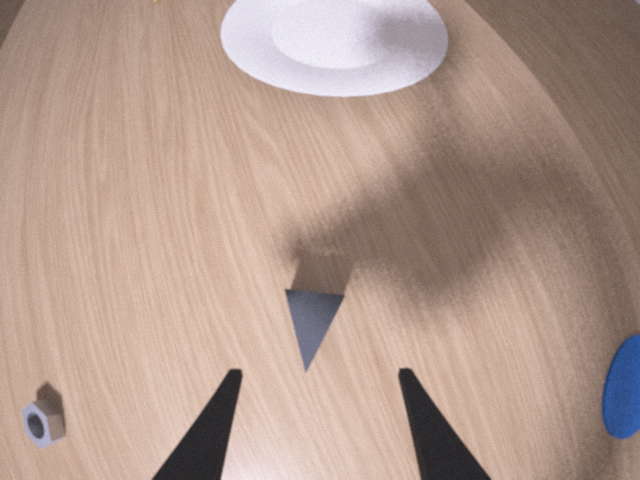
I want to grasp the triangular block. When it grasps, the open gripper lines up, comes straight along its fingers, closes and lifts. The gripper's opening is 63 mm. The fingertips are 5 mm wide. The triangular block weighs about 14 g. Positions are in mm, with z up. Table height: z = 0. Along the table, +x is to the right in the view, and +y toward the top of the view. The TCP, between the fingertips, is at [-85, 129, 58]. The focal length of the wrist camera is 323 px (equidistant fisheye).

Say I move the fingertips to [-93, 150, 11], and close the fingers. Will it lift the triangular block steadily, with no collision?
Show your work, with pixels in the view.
Open fingertips: [249, 322] and [363, 322]
Their height above the table: 11 mm
Way in: clear.
The fingers overlap it by 18 mm from their tips.
Width at the pads: 19 mm
Once gripped, the pads press on it about 20° from head-on.
Weight: about 14 g
Center of mass: [312, 319]
The pads can hold that.
Answer: Yes

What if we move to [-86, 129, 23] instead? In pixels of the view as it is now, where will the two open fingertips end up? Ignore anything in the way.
[257, 363] and [381, 362]

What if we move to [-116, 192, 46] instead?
[191, 231] and [321, 230]
